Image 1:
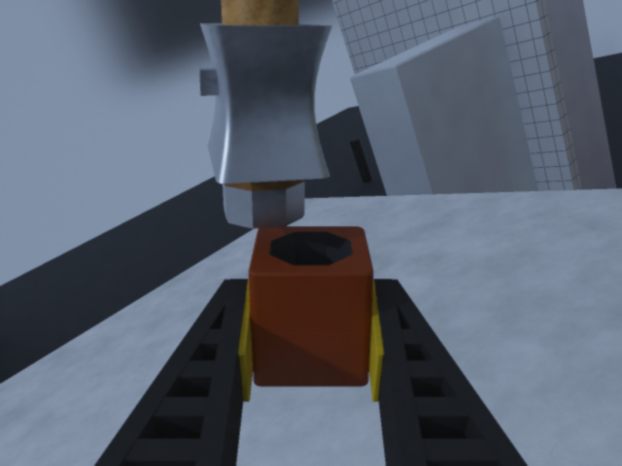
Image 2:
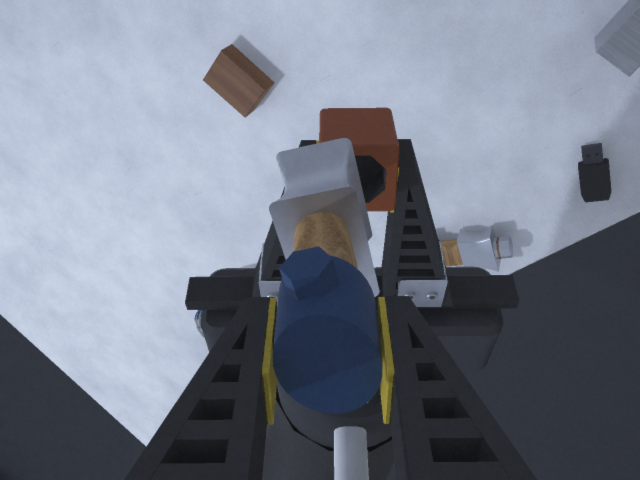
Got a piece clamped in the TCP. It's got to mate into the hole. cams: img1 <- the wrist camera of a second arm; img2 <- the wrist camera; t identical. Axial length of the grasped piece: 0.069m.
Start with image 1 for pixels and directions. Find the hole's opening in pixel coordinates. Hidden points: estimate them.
(311, 247)
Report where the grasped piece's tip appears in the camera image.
(263, 215)
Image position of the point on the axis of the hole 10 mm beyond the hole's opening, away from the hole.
(311, 197)
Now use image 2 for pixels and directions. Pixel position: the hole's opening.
(358, 179)
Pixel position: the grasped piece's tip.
(326, 177)
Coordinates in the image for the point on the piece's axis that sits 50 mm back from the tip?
(327, 296)
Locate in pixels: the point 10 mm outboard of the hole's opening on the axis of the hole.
(360, 199)
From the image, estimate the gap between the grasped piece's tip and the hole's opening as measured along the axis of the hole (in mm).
5.0 mm
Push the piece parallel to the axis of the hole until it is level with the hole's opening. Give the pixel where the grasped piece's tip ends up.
(326, 167)
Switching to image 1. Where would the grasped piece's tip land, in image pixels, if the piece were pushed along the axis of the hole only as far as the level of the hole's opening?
(264, 238)
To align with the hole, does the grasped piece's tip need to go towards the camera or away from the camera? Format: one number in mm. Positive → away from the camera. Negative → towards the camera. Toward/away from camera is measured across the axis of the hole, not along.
-4.4
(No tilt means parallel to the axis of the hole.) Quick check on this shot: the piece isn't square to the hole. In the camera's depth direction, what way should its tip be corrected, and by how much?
Away from the camera, 2°
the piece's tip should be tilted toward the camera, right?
no
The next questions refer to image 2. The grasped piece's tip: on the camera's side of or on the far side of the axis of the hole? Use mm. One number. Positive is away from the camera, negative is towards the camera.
-4.4
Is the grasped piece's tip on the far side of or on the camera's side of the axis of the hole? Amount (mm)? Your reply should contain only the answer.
camera's side, 4.4 mm
